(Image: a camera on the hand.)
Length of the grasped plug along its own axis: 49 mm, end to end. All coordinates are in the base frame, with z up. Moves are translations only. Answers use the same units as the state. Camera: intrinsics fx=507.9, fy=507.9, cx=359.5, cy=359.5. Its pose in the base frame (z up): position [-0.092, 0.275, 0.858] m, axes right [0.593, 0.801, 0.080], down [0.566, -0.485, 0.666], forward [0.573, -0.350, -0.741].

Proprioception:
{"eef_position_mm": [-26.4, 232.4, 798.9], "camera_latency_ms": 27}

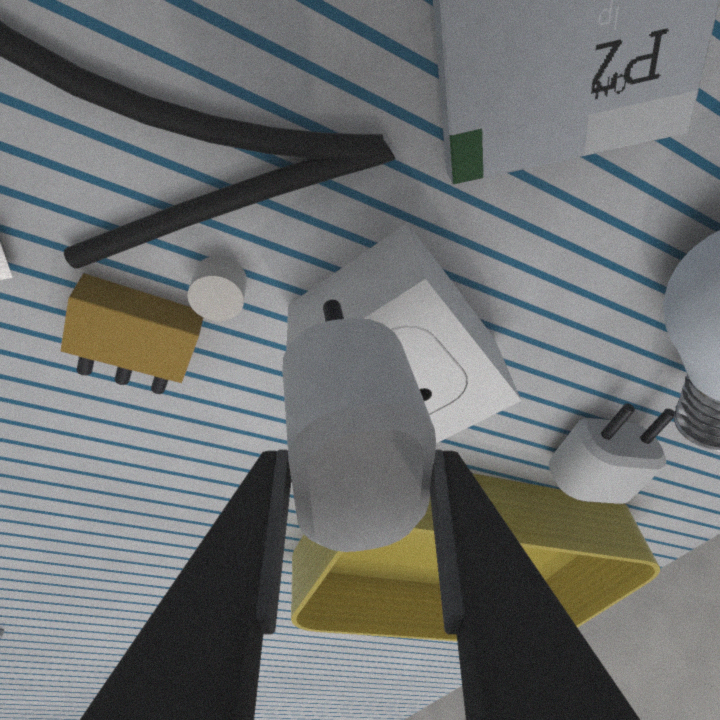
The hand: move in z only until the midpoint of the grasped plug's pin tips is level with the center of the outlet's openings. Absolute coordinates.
[-26.4, 232.4, 789.6]
